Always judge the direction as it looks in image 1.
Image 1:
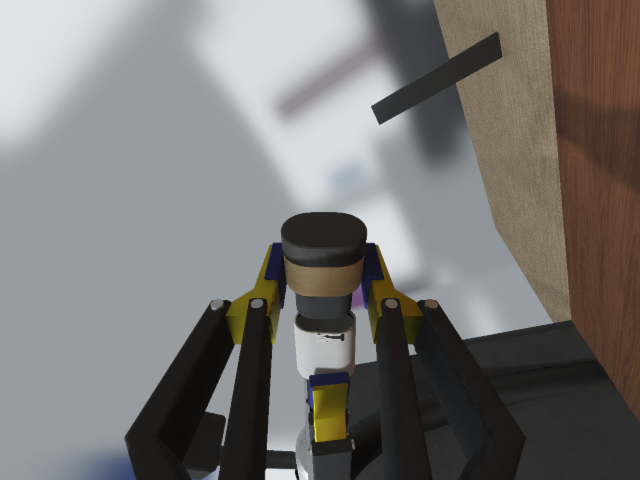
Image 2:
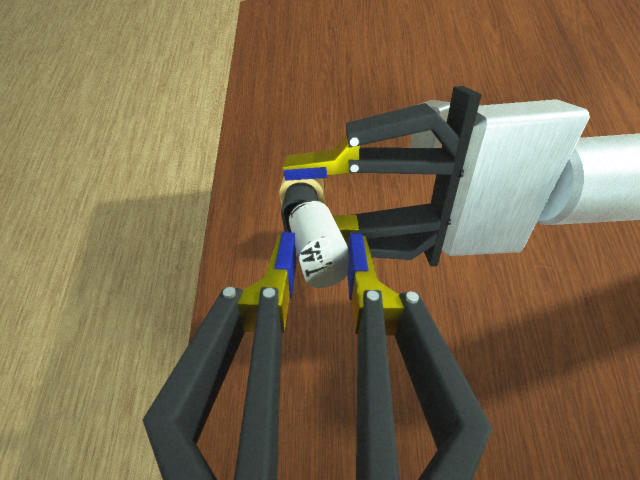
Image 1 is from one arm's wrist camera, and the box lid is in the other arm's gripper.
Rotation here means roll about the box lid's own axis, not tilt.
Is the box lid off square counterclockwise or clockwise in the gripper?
Clockwise
